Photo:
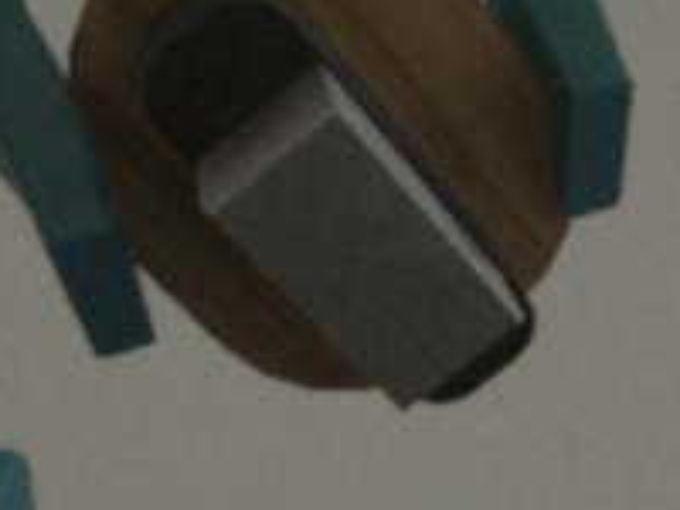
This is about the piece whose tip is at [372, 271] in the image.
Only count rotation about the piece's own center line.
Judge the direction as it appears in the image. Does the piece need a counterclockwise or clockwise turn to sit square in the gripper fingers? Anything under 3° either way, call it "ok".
clockwise

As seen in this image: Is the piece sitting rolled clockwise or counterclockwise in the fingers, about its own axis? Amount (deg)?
counterclockwise, 26.2°
